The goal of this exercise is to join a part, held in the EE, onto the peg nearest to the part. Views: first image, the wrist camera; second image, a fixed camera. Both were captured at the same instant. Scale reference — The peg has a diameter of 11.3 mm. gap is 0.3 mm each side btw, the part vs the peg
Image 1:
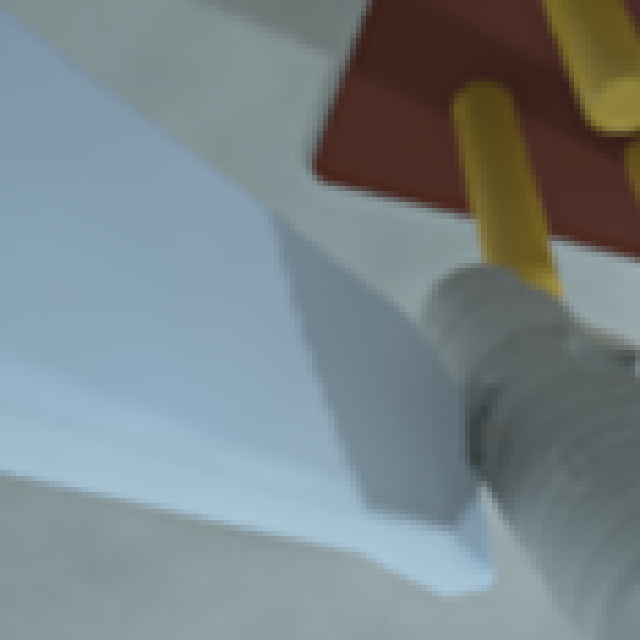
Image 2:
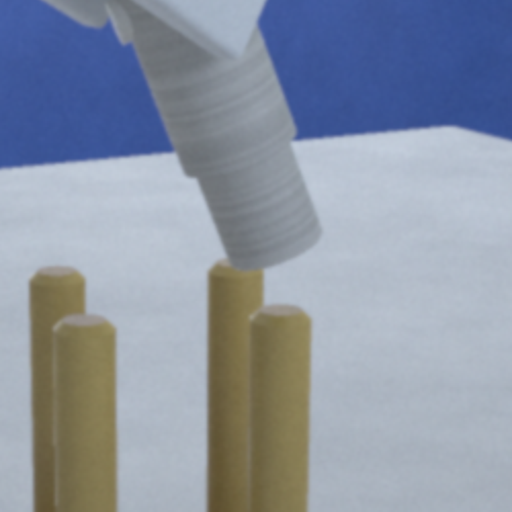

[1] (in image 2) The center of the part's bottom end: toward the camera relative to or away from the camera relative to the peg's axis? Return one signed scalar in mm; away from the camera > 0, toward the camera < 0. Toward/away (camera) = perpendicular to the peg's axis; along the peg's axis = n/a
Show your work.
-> Image 2: leading end at (276, 248), peg at (281, 309)
Image 1: leading end at (478, 322), peg at (528, 301)
Let g be the gap along the axis, d the offset away from image 2's camera, and s the offset to the right in image 2
s ≈ -0.9 mm
In image 2 it looks 10.5 mm out along the axis: 0.97 g + 0.26 d = 10.5
In image 1 it looks -7.4 mm across the axis (right is positive): 0.69 d - 0.73 s = -7.4
Solving: g = 14.0 mm, d = -11.7 mm
So: -11.7
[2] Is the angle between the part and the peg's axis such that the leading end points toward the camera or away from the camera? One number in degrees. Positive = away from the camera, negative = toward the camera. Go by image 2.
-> 7
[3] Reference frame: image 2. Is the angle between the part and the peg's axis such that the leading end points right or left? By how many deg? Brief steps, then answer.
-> Leading end at (276, 248)
30 mm back along its center line: (215, 89)
If it were straight, that would be at (279, 74)
The difference has a component of 62.9 px left
At about 5.99 px/mm, that's 62.9 / 5.99 = 10.5 mm
Its tail end leans asin(10.5 / 30) = 20° that way, so its leading end points right
So: right, 20°
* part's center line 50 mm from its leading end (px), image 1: (580, 453)
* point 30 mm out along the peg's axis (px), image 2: (283, 144)
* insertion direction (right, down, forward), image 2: [0.01, 0.96, 0.27]
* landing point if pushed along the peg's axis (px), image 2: (275, 327)
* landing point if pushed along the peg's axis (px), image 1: (467, 265)
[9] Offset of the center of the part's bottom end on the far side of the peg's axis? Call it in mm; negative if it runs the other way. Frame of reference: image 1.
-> -8.9
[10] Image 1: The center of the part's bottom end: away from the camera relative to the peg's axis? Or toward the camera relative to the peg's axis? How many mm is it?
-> toward, 8.9 mm
